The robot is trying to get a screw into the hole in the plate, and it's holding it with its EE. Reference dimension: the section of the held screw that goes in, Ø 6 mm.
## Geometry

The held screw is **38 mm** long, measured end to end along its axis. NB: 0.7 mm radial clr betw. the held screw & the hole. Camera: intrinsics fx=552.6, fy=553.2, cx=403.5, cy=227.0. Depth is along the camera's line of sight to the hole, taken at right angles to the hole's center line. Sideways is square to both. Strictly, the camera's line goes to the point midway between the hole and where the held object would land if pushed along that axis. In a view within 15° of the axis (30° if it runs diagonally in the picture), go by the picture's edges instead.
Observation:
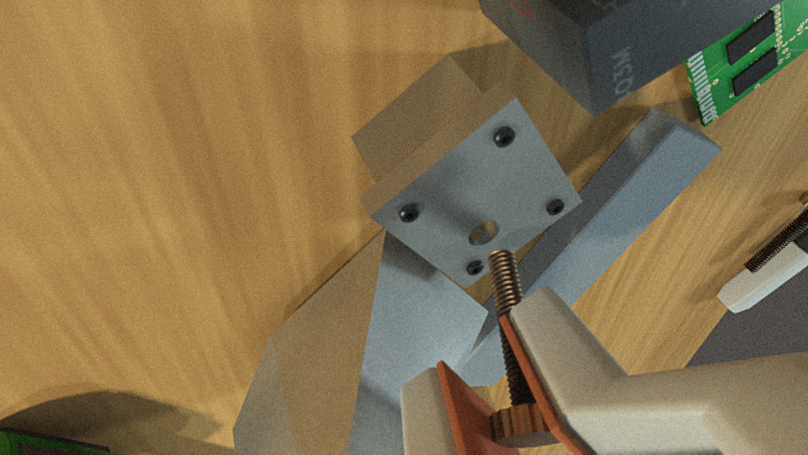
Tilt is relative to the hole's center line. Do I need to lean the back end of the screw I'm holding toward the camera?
Yes.

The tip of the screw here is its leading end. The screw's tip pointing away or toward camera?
toward

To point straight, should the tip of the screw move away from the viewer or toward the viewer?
away

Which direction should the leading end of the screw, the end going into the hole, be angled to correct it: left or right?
left

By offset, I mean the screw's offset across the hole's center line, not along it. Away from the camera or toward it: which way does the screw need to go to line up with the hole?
toward

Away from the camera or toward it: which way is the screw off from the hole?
away
